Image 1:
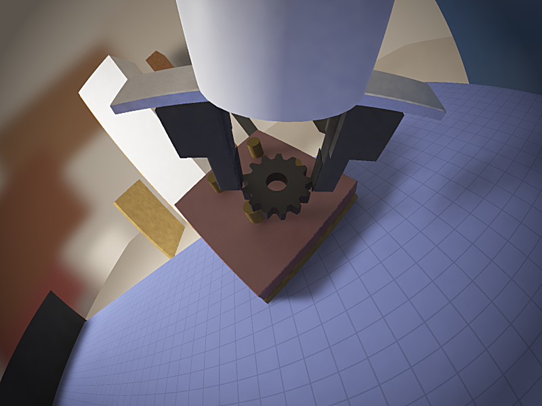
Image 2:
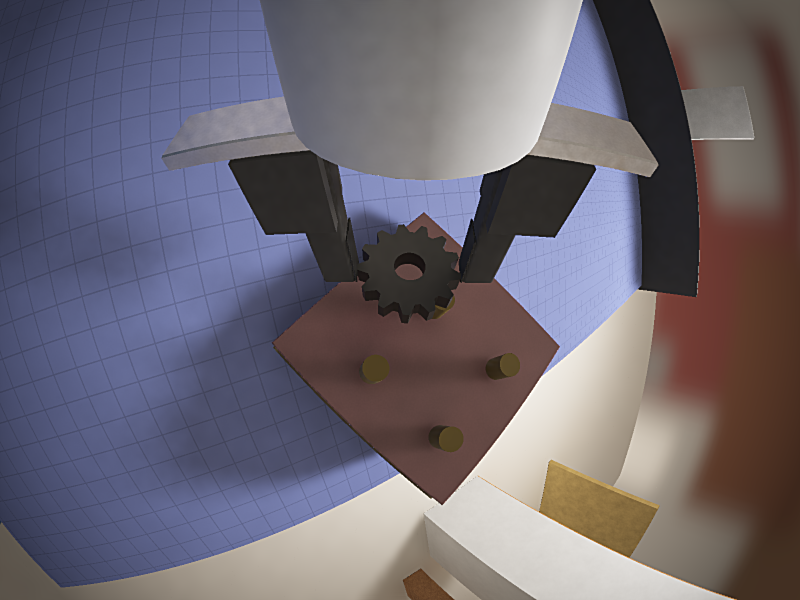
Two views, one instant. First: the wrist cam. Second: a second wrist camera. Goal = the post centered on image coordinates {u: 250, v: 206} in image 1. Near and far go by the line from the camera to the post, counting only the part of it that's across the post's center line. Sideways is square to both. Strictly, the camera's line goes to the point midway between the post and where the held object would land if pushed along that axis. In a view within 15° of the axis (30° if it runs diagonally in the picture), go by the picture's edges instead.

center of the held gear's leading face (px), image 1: [277, 189]
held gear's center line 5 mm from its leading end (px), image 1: [276, 185]
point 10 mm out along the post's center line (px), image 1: [247, 199]
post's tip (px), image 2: [443, 298]
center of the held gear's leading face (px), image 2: [408, 276]
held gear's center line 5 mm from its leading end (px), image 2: [409, 271]
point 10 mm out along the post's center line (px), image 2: [450, 292]
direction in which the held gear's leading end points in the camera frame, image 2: [-0.03, 0.41, 0.91]
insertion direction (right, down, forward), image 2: [-0.19, 0.33, 0.93]
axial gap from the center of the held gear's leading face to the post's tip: 21 mm
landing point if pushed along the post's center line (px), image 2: [398, 292]
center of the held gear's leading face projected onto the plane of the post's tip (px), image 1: [282, 205]

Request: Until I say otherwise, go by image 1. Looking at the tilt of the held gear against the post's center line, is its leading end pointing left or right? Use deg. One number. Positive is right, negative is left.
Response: -7

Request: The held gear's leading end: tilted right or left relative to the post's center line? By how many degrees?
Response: 7° left

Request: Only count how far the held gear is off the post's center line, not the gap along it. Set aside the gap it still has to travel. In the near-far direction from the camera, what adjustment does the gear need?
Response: Move it farther from the camera.

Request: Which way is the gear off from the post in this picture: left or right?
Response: right

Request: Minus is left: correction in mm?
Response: -22 mm

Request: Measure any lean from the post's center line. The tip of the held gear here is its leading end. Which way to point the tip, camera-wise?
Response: Toward the camera.

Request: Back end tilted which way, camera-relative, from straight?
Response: Toward the camera.
